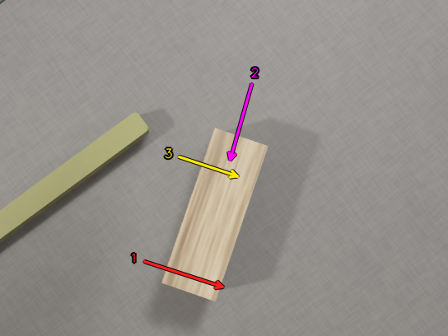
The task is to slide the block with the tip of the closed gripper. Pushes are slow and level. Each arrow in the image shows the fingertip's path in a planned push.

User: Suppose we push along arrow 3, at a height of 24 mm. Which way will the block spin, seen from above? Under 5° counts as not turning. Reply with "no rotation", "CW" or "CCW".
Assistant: CW

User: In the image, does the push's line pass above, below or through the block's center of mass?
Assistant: Above it

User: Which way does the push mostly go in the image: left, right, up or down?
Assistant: right
